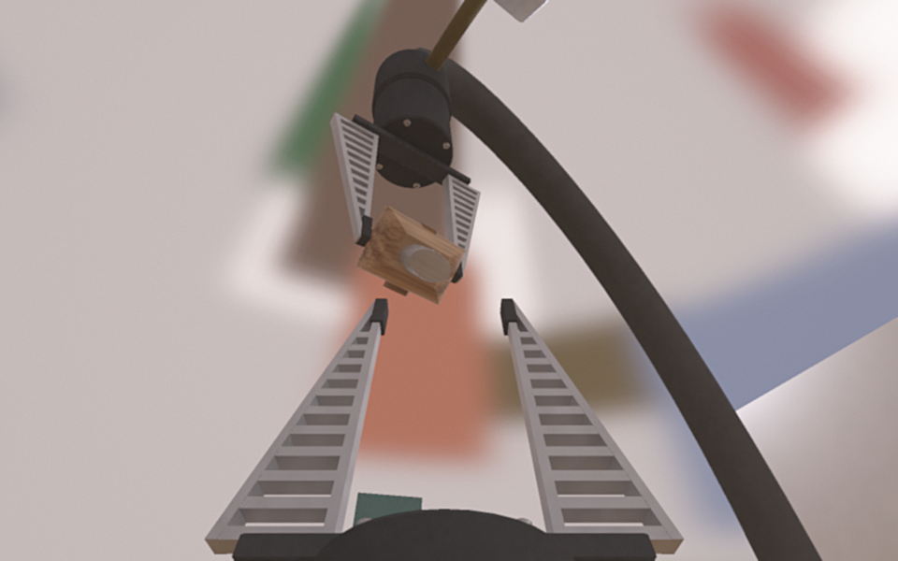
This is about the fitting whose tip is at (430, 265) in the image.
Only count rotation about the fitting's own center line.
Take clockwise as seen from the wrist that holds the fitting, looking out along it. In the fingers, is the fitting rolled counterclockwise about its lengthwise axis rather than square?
Yes
